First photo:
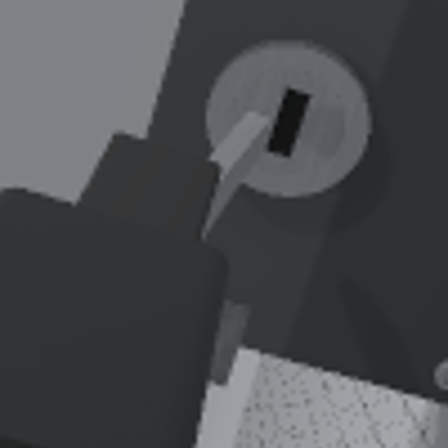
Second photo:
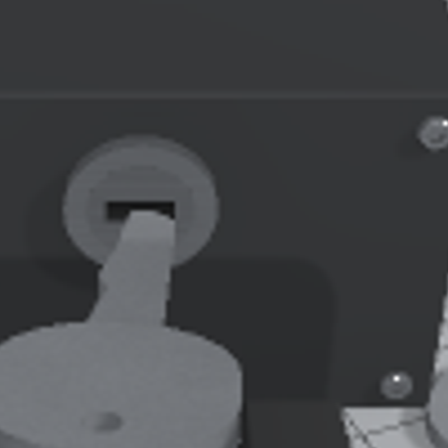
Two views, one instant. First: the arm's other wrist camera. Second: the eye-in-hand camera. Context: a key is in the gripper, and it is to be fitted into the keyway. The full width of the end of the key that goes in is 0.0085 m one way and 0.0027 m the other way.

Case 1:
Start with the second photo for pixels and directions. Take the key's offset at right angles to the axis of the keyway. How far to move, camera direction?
3.4 mm away from the camera.

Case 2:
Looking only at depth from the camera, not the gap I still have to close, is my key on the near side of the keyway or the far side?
It's on the near side.

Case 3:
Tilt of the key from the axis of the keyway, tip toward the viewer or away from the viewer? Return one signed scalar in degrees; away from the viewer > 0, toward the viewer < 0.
+13

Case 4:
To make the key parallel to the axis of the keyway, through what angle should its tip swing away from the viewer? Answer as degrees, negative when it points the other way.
-13

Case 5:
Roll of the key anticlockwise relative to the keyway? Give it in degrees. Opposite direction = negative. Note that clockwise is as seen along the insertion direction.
0

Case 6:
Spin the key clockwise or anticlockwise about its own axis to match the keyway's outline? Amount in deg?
0 degrees

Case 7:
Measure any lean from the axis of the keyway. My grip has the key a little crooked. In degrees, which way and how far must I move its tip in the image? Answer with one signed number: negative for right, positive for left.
5°

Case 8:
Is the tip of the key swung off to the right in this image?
Yes.
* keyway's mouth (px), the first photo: (288, 123)
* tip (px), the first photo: (258, 135)
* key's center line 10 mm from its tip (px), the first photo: (230, 169)
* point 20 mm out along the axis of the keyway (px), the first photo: (277, 189)
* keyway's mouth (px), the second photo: (140, 211)
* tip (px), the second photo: (142, 220)
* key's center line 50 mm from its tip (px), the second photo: (106, 415)
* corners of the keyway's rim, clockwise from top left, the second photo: (106, 201), (175, 201), (174, 221), (106, 221)
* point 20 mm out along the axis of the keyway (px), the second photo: (143, 305)
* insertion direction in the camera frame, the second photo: [0.00, -0.60, 0.80]
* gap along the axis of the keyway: 6.8 mm
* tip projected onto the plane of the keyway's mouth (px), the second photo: (141, 190)
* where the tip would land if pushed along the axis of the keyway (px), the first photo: (262, 114)

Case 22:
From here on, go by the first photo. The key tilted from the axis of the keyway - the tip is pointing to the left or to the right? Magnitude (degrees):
right, 13 degrees
